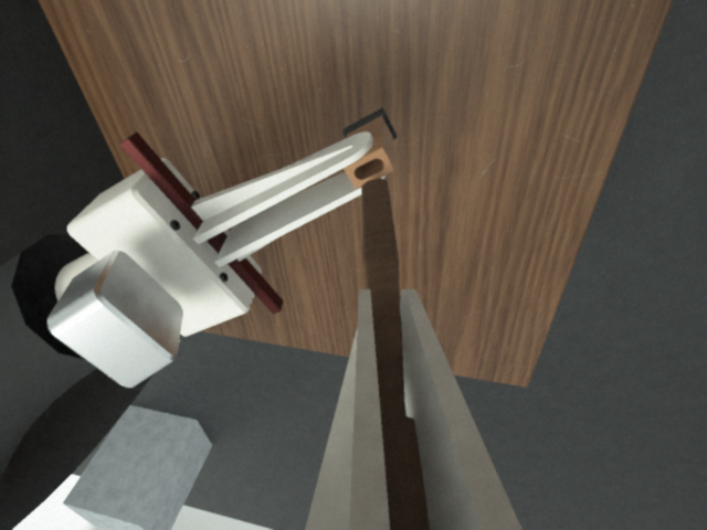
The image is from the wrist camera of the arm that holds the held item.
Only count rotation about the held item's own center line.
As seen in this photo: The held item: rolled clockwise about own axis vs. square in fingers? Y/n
No
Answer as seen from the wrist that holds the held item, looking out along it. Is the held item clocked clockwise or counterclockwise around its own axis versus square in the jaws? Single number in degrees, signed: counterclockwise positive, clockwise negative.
14
